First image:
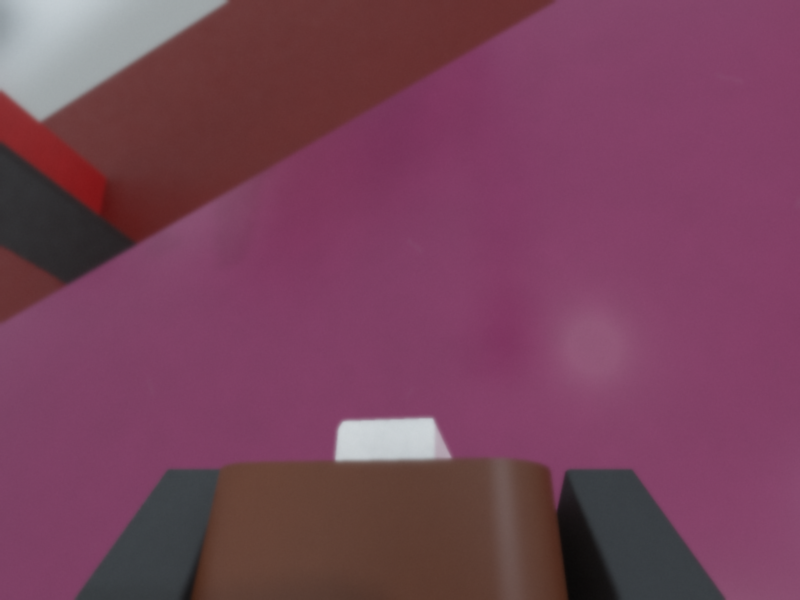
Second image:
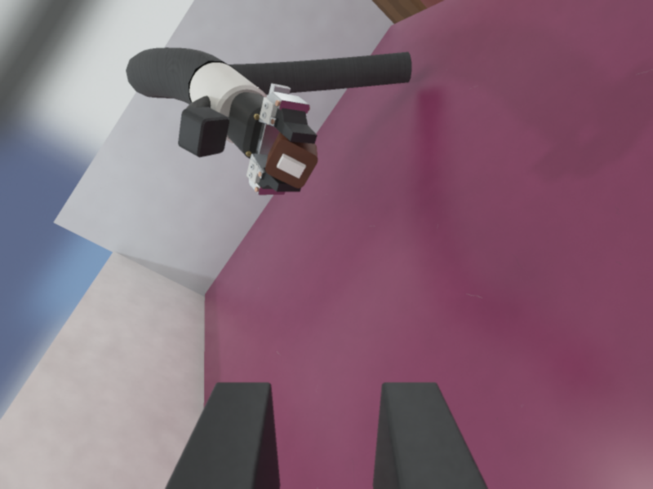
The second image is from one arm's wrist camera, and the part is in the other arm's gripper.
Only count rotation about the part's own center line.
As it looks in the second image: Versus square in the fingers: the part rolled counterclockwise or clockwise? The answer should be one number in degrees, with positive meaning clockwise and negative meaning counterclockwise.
12
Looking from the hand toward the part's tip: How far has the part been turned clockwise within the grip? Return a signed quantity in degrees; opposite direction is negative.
-12
